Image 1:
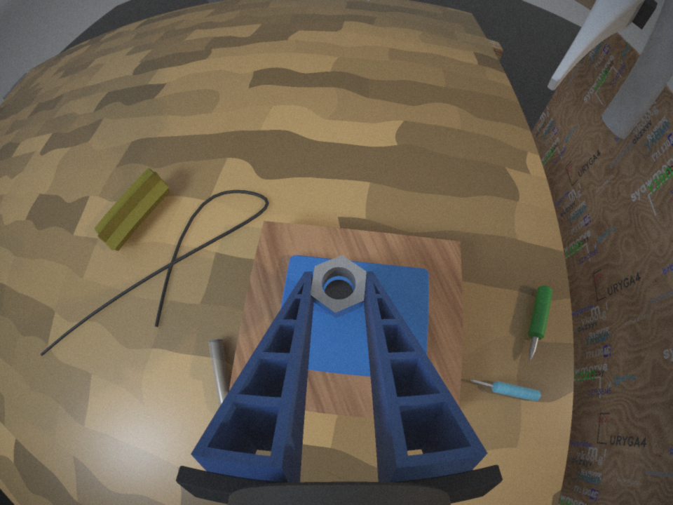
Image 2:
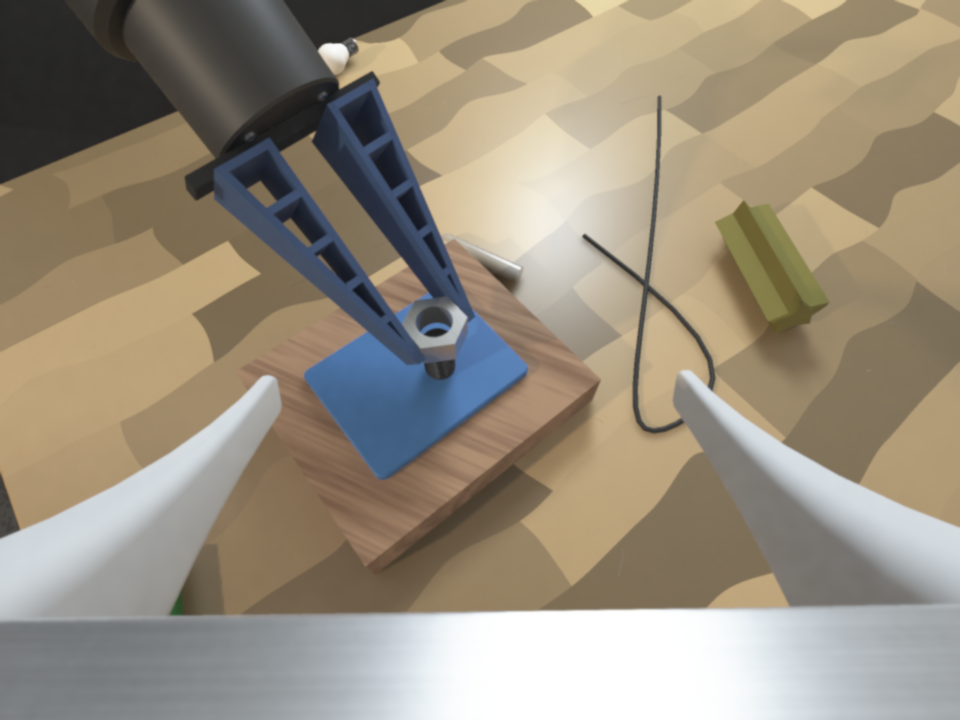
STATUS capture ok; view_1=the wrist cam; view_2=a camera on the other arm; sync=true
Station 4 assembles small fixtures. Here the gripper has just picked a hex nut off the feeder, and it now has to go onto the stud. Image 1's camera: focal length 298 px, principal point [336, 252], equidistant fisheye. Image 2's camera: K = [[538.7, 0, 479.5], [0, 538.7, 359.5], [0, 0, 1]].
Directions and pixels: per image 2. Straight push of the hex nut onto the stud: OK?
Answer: Yes. It's lined up and straight, so slide it straight on.
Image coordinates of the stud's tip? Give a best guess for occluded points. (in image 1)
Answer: [338, 292]
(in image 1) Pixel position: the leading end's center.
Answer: [338, 290]
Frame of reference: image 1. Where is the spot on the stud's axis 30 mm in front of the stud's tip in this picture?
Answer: [339, 273]
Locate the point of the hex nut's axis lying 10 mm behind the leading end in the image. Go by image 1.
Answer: [338, 285]
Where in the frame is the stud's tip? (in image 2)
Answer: [436, 341]
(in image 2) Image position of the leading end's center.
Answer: [436, 337]
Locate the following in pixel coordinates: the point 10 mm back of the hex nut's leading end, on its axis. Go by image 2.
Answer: [434, 326]
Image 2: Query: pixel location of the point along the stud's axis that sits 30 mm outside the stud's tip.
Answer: [431, 303]
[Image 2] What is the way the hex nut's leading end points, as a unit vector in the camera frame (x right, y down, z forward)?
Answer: [0.00, 0.50, 0.87]
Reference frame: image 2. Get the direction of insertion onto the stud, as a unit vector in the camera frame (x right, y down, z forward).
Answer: [0.00, 0.49, 0.87]
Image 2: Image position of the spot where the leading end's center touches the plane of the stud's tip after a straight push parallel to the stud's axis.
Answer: [436, 341]
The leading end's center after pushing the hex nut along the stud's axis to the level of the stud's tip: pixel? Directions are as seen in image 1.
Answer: [338, 292]
